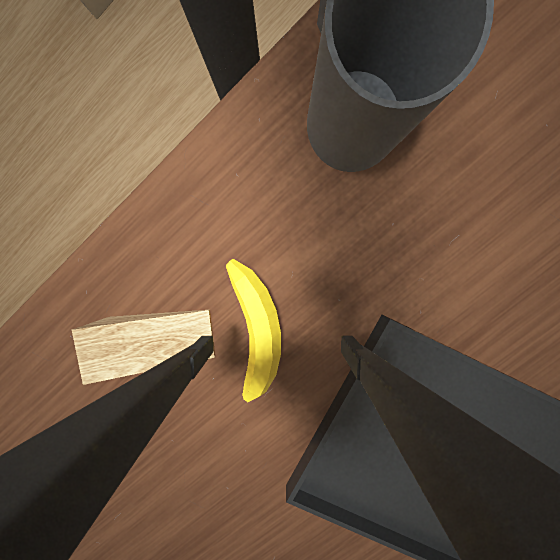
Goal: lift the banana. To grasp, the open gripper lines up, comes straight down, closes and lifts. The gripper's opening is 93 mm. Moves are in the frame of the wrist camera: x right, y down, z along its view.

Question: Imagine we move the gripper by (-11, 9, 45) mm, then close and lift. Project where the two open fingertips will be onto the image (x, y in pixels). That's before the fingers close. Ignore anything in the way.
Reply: (217, 337) and (315, 338)

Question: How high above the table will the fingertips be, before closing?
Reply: 15 mm

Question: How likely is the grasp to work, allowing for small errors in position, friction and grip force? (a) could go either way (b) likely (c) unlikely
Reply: a
